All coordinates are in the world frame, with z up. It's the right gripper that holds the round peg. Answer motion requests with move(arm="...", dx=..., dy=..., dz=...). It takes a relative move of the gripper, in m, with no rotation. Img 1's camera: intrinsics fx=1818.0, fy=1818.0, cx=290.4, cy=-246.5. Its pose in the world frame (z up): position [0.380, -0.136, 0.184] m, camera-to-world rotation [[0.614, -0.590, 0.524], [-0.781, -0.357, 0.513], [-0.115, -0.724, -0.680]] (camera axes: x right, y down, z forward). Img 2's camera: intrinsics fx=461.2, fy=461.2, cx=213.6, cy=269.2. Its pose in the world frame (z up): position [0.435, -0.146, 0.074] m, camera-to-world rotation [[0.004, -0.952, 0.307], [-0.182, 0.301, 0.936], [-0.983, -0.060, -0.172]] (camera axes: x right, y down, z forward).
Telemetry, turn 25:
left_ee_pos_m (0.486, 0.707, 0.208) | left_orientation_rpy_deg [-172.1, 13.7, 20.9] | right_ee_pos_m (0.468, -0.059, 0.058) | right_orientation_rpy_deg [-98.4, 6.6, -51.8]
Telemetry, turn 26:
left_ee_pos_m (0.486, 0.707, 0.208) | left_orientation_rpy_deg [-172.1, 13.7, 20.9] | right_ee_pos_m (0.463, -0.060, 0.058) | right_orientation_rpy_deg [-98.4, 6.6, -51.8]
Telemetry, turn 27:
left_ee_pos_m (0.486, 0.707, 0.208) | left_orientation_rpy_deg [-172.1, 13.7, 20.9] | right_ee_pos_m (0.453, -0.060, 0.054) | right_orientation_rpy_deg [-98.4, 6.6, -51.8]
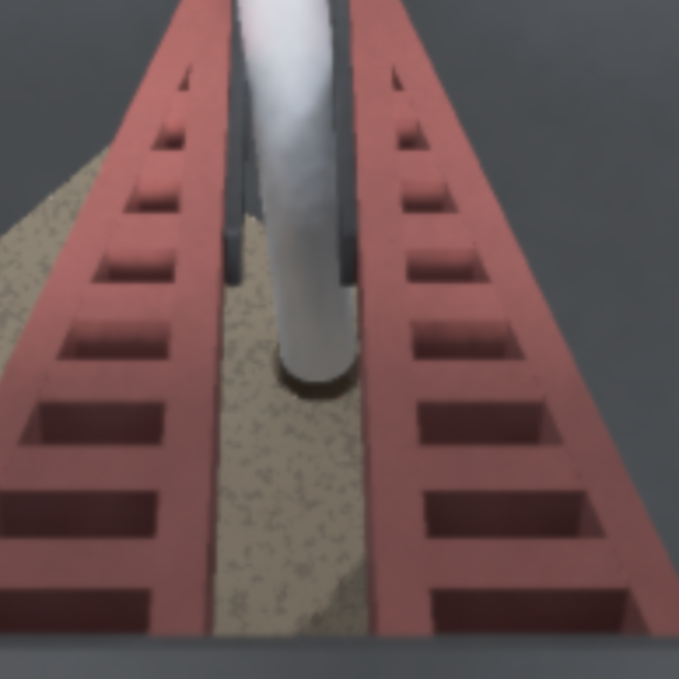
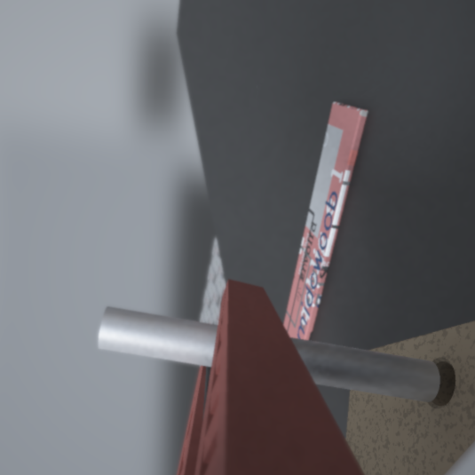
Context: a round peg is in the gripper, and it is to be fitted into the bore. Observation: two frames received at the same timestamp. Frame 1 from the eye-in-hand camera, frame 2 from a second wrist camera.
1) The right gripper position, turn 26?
(0.463, -0.060, 0.058)

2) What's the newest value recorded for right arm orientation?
[-98.4, 6.6, -51.8]

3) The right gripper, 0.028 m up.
move(arm="right", dx=0.000, dy=0.000, dz=0.028)

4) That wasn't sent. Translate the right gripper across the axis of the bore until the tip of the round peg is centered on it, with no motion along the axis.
move(arm="right", dx=0.000, dy=0.000, dz=0.000)
